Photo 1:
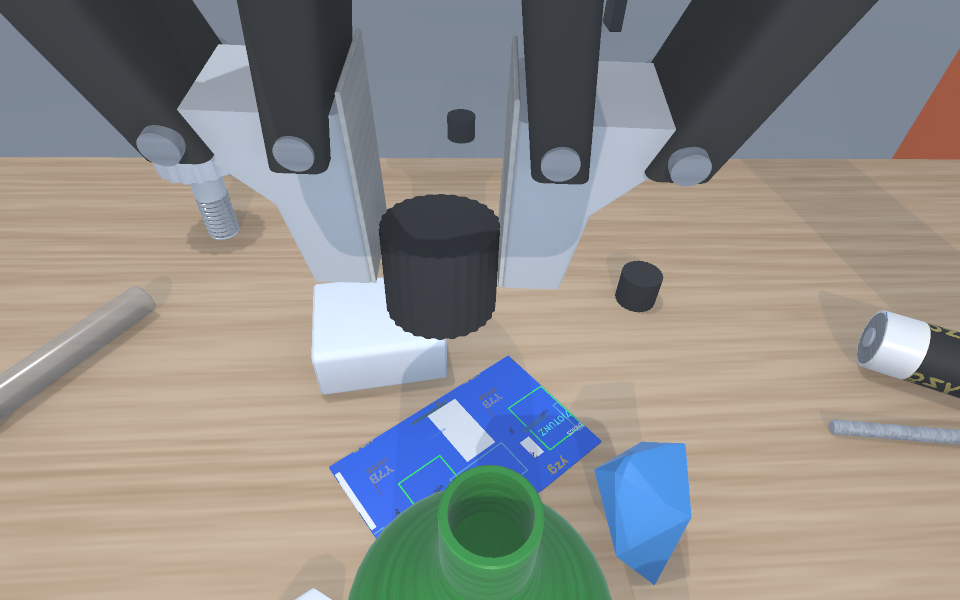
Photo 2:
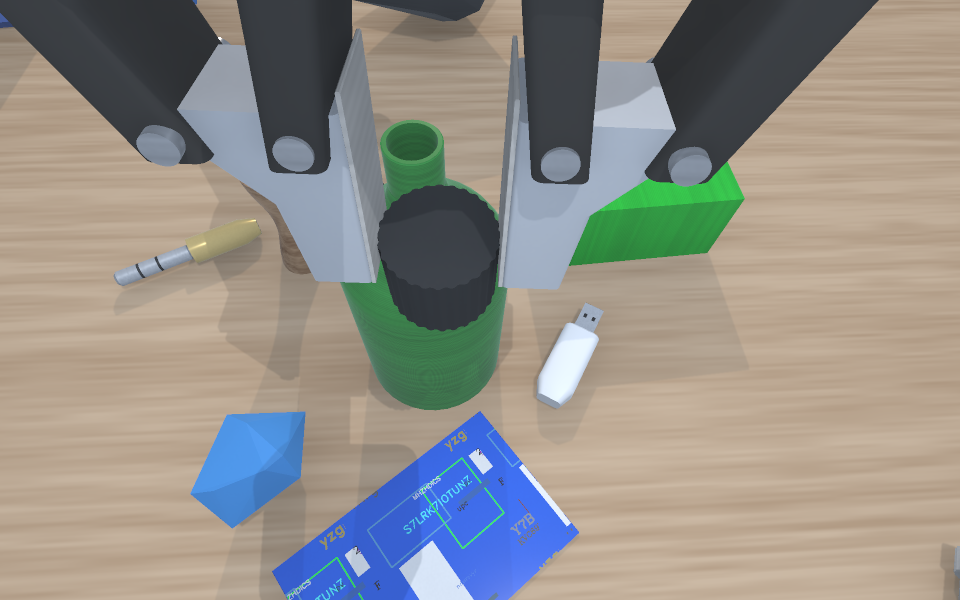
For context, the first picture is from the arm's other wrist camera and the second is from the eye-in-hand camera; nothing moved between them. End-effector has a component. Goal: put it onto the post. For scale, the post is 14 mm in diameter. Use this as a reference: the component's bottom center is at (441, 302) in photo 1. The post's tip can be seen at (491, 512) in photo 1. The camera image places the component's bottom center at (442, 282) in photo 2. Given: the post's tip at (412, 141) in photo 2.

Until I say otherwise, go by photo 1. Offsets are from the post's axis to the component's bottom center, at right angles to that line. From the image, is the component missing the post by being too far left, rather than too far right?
Yes
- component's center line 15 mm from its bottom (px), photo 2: (439, 238)
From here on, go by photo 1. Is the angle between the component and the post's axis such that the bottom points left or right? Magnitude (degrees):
0 deg
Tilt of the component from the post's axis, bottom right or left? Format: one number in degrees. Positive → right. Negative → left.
0
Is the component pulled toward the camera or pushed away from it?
pushed
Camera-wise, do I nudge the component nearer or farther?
nearer
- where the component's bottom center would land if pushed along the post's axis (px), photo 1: (441, 310)
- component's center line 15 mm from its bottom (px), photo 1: (440, 230)
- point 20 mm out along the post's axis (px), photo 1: (500, 426)
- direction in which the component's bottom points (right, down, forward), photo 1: [-0.04, 0.77, 0.64]
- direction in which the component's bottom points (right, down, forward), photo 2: [-0.03, 0.43, 0.90]
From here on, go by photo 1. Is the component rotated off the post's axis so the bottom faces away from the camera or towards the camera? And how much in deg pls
towards, 4 deg
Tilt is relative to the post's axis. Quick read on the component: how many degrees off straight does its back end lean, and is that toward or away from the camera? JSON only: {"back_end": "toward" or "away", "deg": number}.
{"back_end": "away", "deg": 4}
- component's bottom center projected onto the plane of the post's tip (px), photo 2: (443, 288)
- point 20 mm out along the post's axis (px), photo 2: (403, 61)
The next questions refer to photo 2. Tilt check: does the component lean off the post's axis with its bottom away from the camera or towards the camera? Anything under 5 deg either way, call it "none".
none
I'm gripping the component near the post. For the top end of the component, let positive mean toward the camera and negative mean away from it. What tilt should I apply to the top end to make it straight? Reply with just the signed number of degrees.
-4
